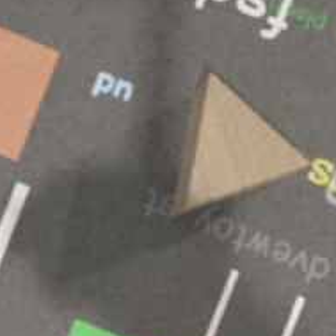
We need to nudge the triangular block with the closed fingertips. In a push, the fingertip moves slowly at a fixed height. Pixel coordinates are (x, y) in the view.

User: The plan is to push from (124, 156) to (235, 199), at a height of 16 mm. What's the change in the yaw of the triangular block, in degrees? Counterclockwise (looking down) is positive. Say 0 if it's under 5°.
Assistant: 66
